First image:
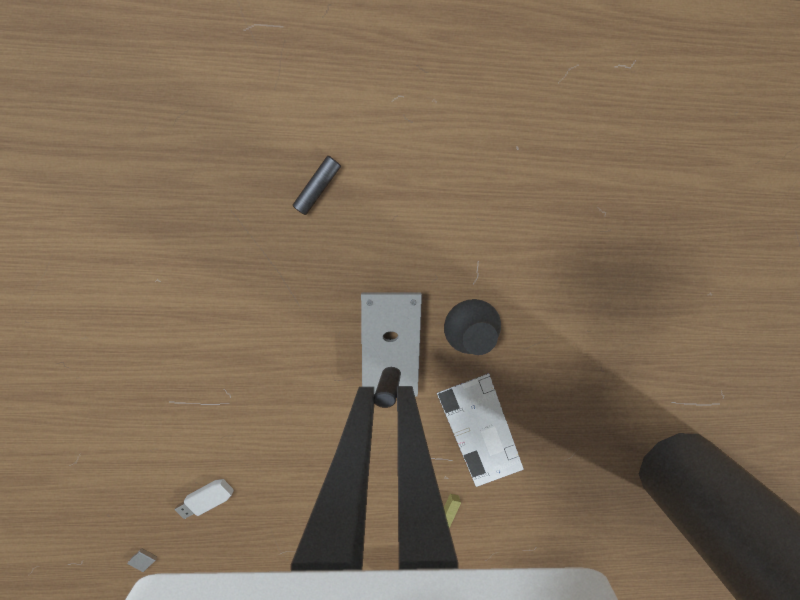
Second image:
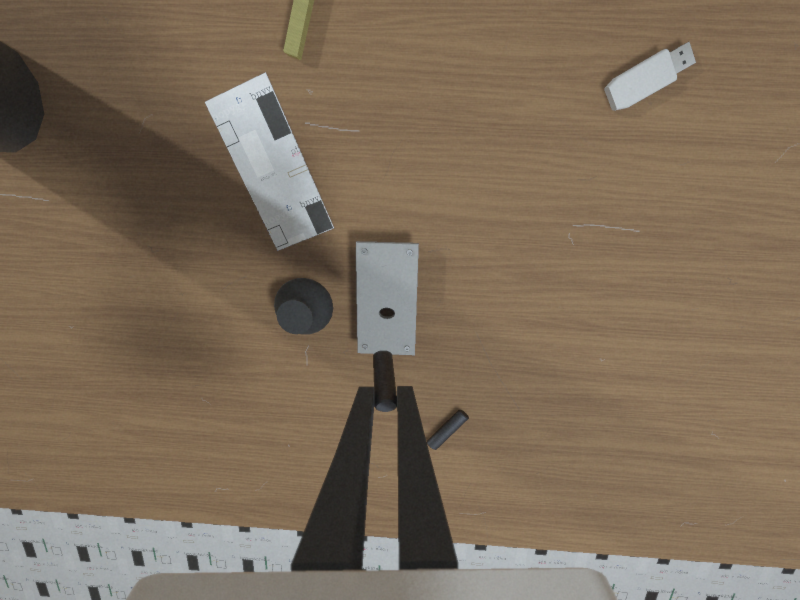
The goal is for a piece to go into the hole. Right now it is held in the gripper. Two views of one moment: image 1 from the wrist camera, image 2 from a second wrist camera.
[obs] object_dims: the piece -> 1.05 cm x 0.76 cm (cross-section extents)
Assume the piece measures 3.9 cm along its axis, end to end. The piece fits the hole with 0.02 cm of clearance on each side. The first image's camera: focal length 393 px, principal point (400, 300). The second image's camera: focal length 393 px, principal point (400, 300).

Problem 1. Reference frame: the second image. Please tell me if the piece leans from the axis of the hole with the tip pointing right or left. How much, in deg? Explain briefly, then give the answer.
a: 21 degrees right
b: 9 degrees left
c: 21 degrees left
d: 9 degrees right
Tip at (382, 355)
30 mm back along its center line: (385, 393)
If it were straight, that would be at (376, 383)
The difference has a component of 10.4 px right
At about 2.13 px/mm, that's 10.4 / 2.13 = 4.9 mm
Its rear end leans asin(4.9 / 30) = 9° that way, so its tip points left
Answer: b
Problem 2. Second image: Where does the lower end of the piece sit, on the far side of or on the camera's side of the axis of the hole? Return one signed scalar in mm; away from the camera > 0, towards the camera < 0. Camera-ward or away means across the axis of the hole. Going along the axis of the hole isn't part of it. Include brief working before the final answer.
The second image: tip at (382, 355), hole at (386, 313)
The first image: tip at (391, 373), hole at (390, 336)
Let g be the gap along the axis, d the offset away from the second image's camera, and s the offset to the right in the second image
s ≈ 2.8 mm
In the second image it looks 22.5 mm out along the axis: 0.35 g + 0.94 d - 0.01 s = 22.5
In the first image it looks 19.6 mm out along the axis: 0.4 g - 0.87 d - 0.27 s = 19.6
Solving: g = 56.9 mm, d = 2.8 mm
Answer: +2.8
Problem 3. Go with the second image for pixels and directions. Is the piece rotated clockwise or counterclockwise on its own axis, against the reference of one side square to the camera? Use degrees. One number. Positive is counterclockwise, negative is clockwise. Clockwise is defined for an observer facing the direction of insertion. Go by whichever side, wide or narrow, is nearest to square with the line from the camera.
-2
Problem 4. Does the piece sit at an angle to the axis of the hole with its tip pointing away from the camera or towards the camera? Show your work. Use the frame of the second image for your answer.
Tip at (382, 355)
30 mm back along its center line: (385, 393)
If it were straight, that would be at (376, 383)
The difference has a component of 8.4 px away from the camera
At about 1.87 px/mm, that's 8.4 / 1.87 = 4.5 mm
Its rear end leans asin(4.5 / 30) = 9° that way, so its tip points towards the camera
Answer: towards
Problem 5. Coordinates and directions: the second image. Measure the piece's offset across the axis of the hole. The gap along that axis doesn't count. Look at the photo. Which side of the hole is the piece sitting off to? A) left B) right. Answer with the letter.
B
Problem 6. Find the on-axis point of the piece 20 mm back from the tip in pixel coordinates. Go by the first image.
(388, 385)
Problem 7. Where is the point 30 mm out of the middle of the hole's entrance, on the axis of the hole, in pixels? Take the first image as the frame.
(392, 356)
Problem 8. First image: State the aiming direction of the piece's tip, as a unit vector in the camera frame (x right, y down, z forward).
[0.06, -0.14, 0.99]
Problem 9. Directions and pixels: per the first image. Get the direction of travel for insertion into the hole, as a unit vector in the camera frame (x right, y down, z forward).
[-0.07, -0.31, 0.95]
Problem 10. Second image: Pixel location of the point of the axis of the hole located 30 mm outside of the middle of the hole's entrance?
(382, 330)
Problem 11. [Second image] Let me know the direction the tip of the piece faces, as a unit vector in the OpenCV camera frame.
[-0.08, -0.48, 0.87]
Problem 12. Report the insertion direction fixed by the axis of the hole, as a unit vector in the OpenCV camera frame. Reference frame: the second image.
[0.05, -0.31, 0.95]
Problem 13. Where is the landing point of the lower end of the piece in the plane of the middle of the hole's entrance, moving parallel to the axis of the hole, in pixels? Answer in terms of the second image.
(390, 317)
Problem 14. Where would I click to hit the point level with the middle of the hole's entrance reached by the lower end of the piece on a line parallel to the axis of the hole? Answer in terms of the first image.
(387, 332)
